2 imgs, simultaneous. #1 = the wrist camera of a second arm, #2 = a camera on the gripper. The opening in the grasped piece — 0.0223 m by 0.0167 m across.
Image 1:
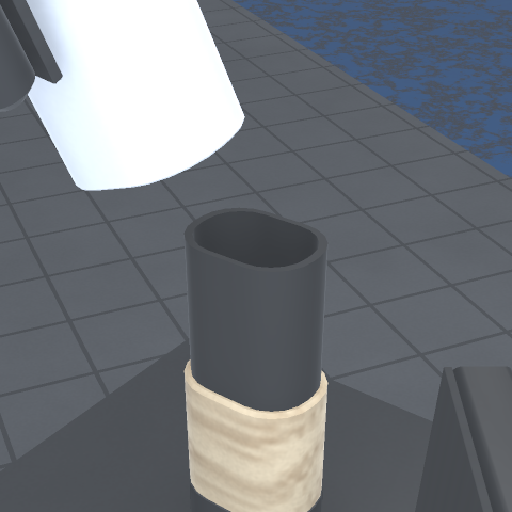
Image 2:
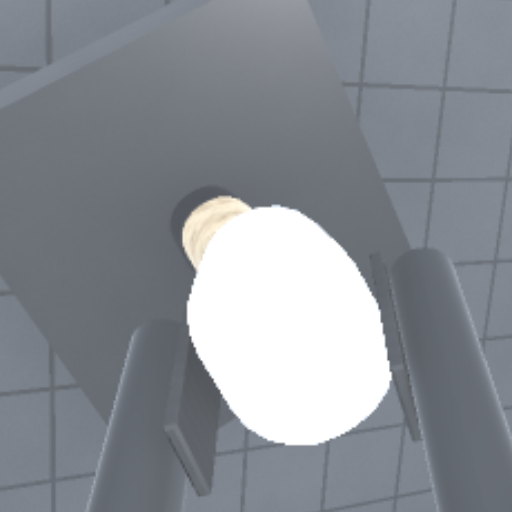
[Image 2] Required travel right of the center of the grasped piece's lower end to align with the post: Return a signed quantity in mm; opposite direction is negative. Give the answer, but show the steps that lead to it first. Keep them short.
Leading end at (279, 289), post at (306, 320)
Gap along the axis ≈ 10.6 mm
Pushed straight on, it lands at (256, 267)
Its miss has a component of 49.2 px left
Scale that way ≈ 5.54 px/mm
Offset = 49.2 / 5.54 = 8.9 mm
Answer: 8.9

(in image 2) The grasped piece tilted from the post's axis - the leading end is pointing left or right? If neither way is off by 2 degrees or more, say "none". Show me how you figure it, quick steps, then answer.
Leading end at (279, 289)
30 mm back along its center line: (290, 328)
If it were straight, that would be at (365, 367)
The difference has a component of 68.7 px left
At about 7.54 px/mm, that's 68.7 / 7.54 = 9.1 mm
Its rear end leans asin(9.1 / 30) = 18° that way, so its leading end points right
Answer: Right

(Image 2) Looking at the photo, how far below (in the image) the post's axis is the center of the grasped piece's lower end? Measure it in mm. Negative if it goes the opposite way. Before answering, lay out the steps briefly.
Leading end at (279, 289), post at (306, 320)
Gap along the axis ≈ 10.6 mm
Pushed straight on, it lands at (256, 267)
Its miss has a component of 60.9 px up in the image
Scale that way ≈ 5.42 px/mm
Offset = 60.9 / 5.42 = 11.2 mm
Answer: -11.2

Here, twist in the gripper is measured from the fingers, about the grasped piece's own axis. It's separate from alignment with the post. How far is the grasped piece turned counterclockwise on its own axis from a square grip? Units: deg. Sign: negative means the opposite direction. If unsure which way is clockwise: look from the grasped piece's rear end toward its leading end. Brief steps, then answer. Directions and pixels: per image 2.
Across its leading end, its midline runs from (221, 322) to (336, 256)
Square in the fingers, that would run from (215, 308) to (342, 270)
So it's rolled about 13° counterclockwise
Answer: 13

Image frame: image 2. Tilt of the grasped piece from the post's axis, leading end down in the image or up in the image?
Down

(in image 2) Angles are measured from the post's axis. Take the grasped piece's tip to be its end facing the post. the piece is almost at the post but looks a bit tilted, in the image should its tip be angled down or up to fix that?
its tip should be angled up.
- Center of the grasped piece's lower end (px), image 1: (158, 150)
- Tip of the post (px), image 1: (255, 237)
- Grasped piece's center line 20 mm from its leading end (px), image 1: (92, 9)
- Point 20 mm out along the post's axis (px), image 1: (255, 96)
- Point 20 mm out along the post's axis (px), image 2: (356, 366)
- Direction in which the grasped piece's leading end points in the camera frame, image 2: [-0.13, -0.11, 0.99]
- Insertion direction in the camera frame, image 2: [-0.44, -0.29, 0.85]
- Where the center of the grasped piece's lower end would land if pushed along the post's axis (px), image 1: (163, 220)

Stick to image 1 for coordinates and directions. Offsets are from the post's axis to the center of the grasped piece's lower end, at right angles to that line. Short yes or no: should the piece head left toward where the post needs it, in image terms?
No

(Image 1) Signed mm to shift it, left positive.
-12.9 mm

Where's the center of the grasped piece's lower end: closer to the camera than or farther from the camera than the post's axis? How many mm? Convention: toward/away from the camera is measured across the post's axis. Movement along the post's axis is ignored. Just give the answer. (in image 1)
Farther, 6.1 mm

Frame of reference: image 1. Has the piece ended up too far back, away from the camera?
Yes
